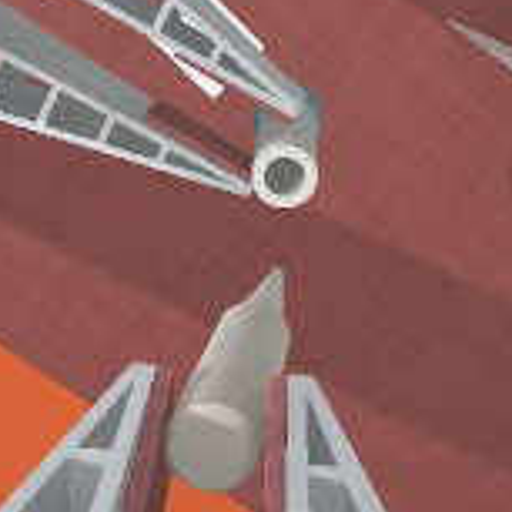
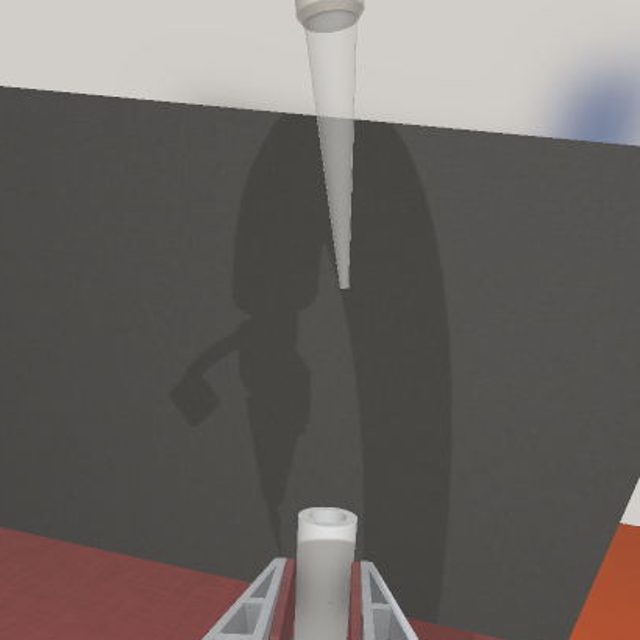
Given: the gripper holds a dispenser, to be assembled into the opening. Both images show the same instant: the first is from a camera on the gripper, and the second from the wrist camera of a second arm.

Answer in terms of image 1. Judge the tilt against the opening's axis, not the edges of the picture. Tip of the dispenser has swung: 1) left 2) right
2
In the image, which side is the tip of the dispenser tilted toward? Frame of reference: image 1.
Right
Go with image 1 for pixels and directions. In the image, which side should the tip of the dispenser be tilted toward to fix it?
Left
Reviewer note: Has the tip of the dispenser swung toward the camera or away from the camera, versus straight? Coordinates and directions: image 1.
The tip has swung 11° away from the camera.
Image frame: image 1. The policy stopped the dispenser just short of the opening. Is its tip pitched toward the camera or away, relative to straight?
Its tip is pitched away from the camera.
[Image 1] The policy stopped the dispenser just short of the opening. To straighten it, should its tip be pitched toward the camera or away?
Its tip should be pitched toward the camera.
